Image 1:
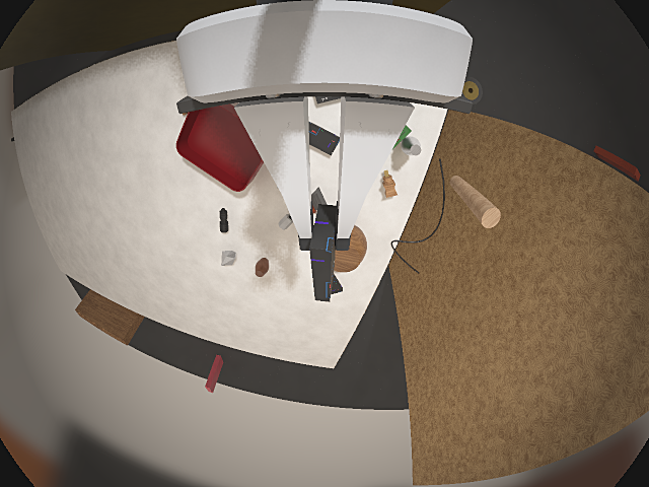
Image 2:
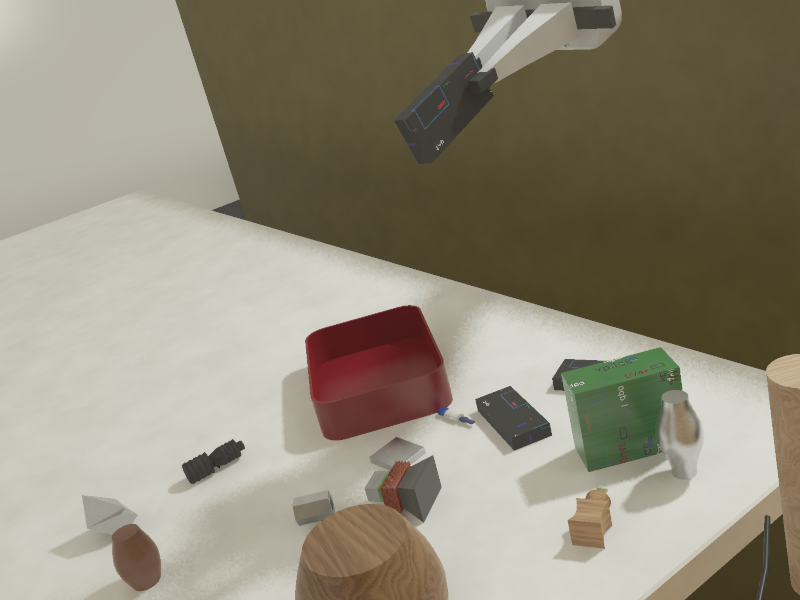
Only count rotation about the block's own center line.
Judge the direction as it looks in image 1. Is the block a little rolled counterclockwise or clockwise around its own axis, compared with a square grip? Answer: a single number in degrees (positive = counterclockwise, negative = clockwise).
-8
